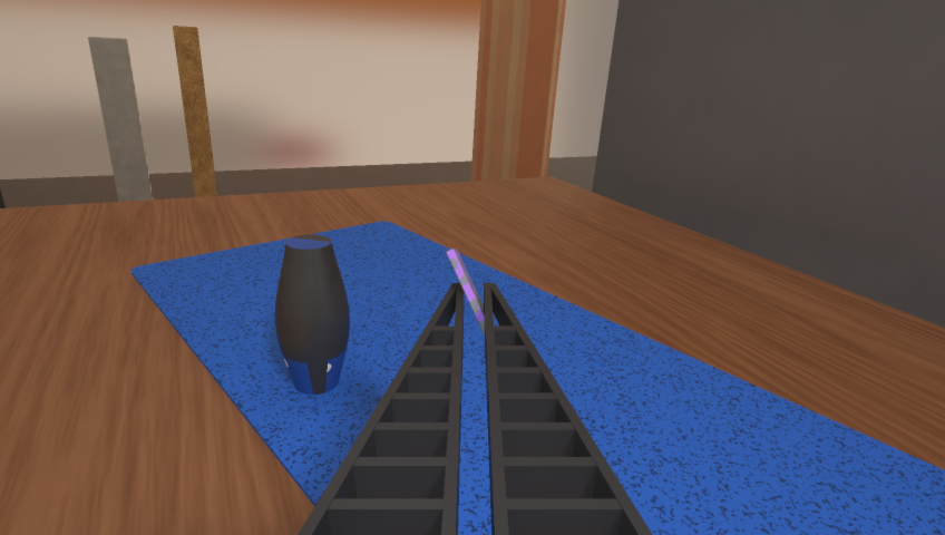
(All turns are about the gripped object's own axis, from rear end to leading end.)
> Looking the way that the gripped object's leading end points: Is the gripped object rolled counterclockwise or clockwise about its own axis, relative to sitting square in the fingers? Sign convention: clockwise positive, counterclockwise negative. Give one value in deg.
-25
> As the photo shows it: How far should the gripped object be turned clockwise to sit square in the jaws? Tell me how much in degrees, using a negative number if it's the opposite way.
25
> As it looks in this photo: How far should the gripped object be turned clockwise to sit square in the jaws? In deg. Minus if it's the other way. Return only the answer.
25
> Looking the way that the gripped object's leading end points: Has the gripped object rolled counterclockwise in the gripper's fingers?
yes
